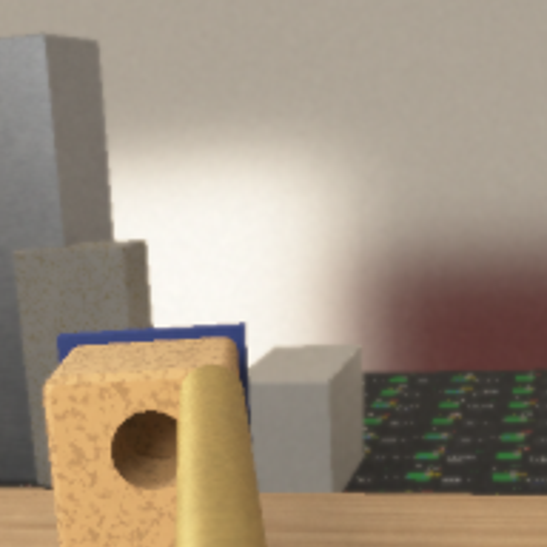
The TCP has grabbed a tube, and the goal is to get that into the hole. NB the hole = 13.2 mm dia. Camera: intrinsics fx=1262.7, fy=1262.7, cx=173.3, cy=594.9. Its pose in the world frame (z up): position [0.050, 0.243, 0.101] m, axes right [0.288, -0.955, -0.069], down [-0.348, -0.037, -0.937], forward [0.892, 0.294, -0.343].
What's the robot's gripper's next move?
Tilt the tube's back end 2° to the left and 3° toward the top of the picture, pivoting on its tip. Shift the tube 10 mm to the left and 9 mm toward the bottom of the picture. Then slide it straight in.

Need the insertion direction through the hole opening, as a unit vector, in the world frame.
[0.97, 0.24, 0.00]

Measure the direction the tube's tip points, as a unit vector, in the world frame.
[0.96, 0.27, 0.06]

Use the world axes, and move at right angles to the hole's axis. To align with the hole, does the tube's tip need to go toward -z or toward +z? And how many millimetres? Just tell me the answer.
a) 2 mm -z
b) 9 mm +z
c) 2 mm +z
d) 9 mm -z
d

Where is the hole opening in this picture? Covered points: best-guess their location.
[151, 450]

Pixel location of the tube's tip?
[211, 396]

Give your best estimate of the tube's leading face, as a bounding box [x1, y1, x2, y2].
[179, 364, 243, 427]

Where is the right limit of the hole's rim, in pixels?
[192, 451]

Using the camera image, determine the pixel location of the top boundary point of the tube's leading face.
[212, 364]

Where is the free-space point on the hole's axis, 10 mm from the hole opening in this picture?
[146, 466]

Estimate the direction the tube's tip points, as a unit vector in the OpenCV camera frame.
[0.01, -0.40, 0.92]

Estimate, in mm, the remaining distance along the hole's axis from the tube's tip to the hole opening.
Can't tell exactly from nearly end-on: probably 0 to 6 mm. A look from the side would help.

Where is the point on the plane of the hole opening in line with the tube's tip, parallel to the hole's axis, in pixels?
[211, 395]

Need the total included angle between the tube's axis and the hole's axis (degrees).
4°
